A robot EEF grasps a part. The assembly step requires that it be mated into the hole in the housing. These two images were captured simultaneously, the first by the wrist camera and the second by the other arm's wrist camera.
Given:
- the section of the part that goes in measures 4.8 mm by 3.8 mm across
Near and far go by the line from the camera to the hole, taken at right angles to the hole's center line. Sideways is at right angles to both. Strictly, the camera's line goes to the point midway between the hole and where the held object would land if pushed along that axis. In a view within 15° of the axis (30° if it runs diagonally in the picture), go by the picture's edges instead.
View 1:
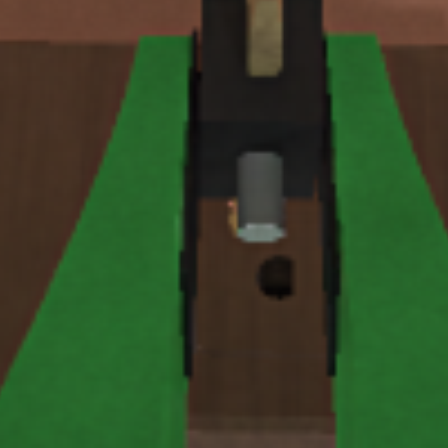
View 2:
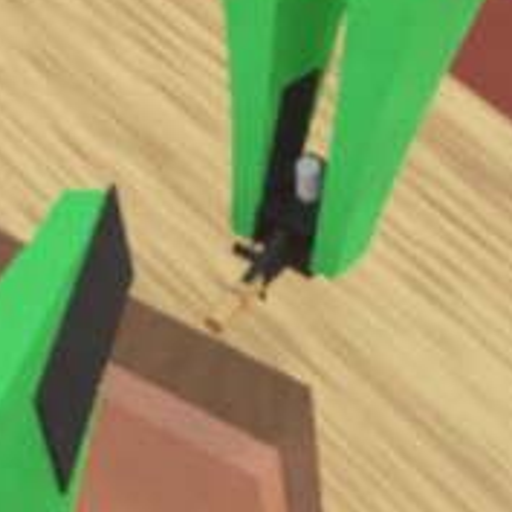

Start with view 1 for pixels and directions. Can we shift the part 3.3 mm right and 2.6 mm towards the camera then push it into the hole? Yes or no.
No. Tilt the part's tail end 2 degrees left, pivoting on its leading end. Then make that move, and slide it straight in.

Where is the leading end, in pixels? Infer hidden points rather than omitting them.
(250, 221)

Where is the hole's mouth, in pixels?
(279, 277)

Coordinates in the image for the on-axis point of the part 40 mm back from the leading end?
(262, 45)

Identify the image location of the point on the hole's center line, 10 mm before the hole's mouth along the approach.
(279, 244)

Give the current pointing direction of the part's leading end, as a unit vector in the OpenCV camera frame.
[-0.01, 0.47, 0.88]

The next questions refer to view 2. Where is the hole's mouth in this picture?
(194, 370)

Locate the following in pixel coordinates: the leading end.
(215, 326)

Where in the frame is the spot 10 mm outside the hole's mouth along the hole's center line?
(227, 328)

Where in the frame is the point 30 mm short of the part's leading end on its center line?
(311, 214)

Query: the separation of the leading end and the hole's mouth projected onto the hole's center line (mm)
10.5 mm

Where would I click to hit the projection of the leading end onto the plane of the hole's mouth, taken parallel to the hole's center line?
(180, 370)

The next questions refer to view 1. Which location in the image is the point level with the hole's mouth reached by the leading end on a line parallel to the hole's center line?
(251, 256)
